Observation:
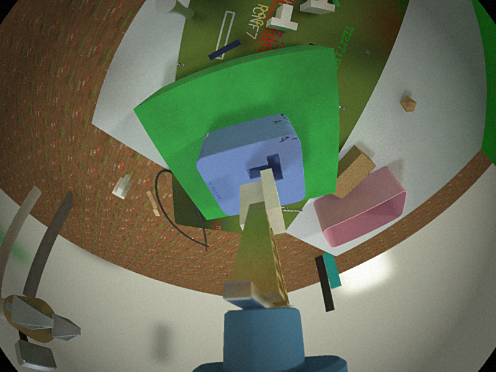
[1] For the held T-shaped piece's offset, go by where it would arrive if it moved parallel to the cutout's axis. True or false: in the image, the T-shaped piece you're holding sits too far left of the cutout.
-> True

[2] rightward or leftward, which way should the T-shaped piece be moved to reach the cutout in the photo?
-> rightward
